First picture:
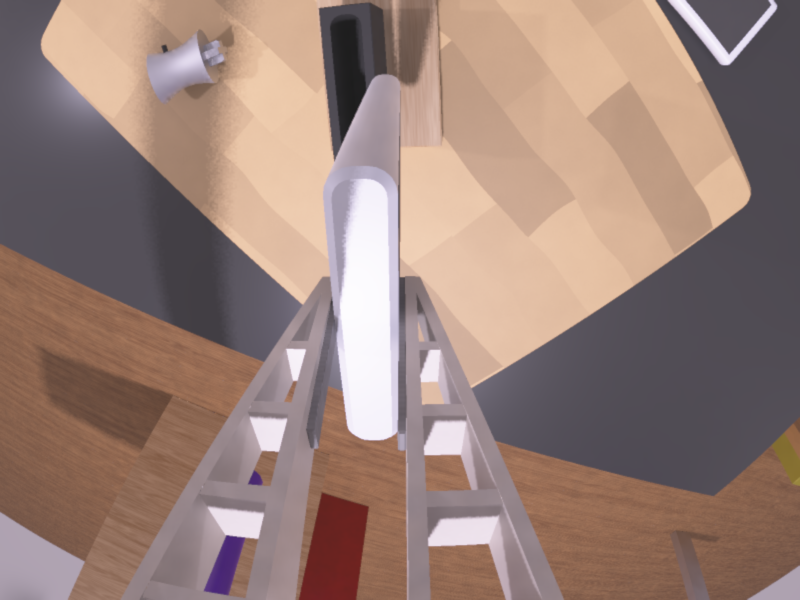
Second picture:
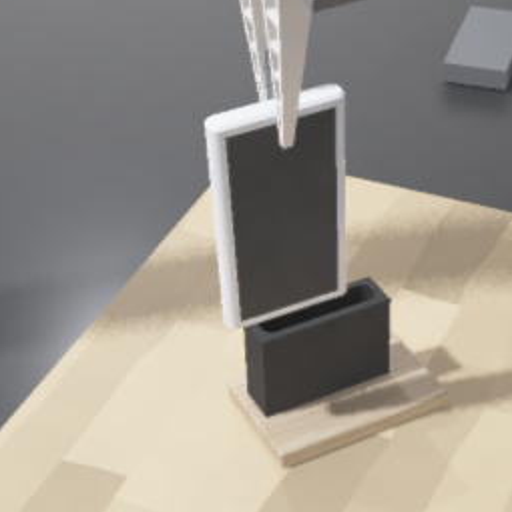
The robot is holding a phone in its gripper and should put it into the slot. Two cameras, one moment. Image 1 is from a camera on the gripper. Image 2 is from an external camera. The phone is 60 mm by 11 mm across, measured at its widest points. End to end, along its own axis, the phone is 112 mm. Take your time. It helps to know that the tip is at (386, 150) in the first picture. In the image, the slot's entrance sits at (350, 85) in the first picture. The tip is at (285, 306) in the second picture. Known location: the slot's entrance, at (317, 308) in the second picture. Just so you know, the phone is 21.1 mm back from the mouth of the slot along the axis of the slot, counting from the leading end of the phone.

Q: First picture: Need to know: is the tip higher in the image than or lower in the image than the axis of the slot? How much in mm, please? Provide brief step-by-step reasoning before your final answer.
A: Tip at (386, 150), slot at (350, 85)
Gap along the axis ≈ 21.1 mm
Pushed straight in, it lands at (391, 138)
Its miss has a component of 53.5 px down in the image
Scale that way ≈ 2.27 px/mm
Offset = 53.5 / 2.27 = 23.6 mm
Answer: Lower, 23.6 mm
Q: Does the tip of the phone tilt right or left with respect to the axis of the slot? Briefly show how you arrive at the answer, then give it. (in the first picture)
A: Tip at (386, 150)
50 mm back along its center line: (380, 198)
If it were straight, that would be at (368, 191)
The difference has a component of 11.7 px right
At about 3.46 px/mm, that's 11.7 / 3.46 = 3.4 mm
Its tail end leans asin(3.4 / 50) = 4° that way, so its tip points left
Answer: Left
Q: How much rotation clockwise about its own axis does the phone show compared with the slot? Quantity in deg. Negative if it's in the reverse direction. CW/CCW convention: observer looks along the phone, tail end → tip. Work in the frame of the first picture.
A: 3
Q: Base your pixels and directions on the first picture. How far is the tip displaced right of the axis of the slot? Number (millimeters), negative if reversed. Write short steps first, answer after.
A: Tip at (386, 150), slot at (350, 85)
Gap along the axis ≈ 21.1 mm
Pushed straight in, it lands at (391, 138)
Its miss has a component of 39.4 px right
Scale that way ≈ 2.34 px/mm
Offset = 39.4 / 2.34 = 16.8 mm
Answer: 16.8
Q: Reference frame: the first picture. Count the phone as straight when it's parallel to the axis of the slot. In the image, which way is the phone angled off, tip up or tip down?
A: Tip up
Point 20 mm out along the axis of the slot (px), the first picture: (341, 90)
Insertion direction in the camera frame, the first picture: [0.07, -0.54, 0.84]
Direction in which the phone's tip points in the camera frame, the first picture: [0.00, -0.57, 0.82]
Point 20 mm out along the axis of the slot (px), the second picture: (316, 275)
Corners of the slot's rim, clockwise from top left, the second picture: (254, 320), (366, 282), (379, 296), (266, 335)
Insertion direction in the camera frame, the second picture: [0.00, 0.76, 0.65]
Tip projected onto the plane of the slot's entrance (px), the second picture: (287, 341)
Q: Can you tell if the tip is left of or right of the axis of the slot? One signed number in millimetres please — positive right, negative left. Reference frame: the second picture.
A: -14.9
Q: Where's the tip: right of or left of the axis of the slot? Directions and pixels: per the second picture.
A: Left
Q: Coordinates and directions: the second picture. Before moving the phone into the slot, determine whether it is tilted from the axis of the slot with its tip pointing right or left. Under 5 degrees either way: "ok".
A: ok
